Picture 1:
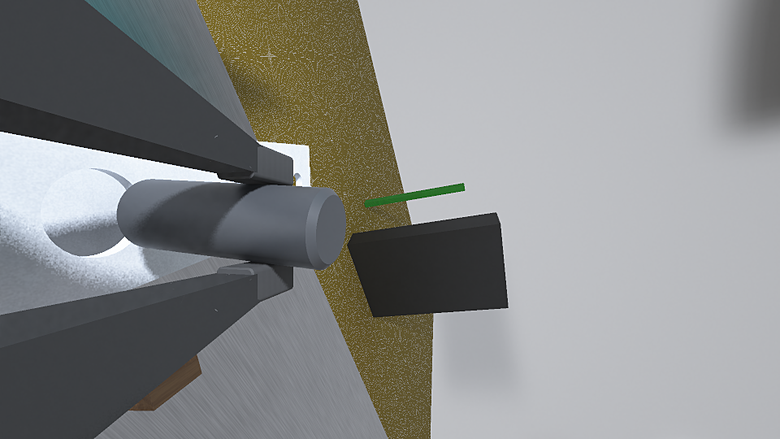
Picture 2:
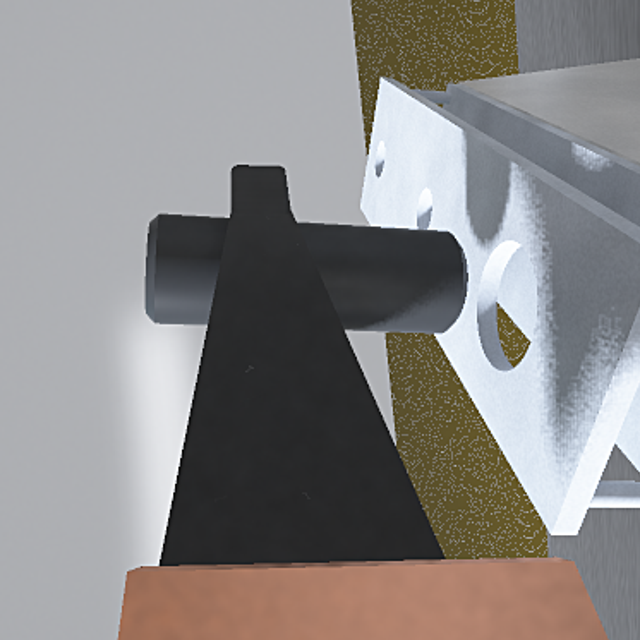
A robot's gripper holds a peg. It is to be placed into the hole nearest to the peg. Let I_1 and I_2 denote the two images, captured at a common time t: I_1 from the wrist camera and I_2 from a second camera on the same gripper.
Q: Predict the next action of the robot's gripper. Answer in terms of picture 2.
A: Swing the peg's rear end 3 degrees away from the camera, pivoting on its tip. Shift the peg 4.8 mm down in the image and 7.6 mm towards the camera. Then slide it straight in.
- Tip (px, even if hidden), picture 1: x=150, y=213
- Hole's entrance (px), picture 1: x=99, y=213
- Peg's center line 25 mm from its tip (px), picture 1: x=207, y=218
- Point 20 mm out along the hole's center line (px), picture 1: x=147, y=216
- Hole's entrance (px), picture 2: x=504, y=306
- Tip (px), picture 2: x=448, y=282
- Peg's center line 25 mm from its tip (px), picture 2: x=347, y=277
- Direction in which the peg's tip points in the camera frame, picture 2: [0.99, 0.04, 0.15]
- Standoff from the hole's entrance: 10.5 mm
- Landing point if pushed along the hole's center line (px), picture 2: x=491, y=285
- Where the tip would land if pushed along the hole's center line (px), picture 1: x=127, y=212
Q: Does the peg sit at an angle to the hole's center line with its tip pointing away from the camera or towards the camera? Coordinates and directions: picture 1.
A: Away
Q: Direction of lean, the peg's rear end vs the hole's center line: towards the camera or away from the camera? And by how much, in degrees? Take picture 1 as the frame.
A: 2 degrees towards
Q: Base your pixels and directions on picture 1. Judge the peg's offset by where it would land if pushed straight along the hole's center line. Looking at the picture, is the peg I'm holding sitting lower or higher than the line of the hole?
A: higher
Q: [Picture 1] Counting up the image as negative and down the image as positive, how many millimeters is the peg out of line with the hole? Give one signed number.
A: -1.1 mm
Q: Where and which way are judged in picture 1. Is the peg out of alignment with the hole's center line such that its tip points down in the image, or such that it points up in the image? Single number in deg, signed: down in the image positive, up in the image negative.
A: -1
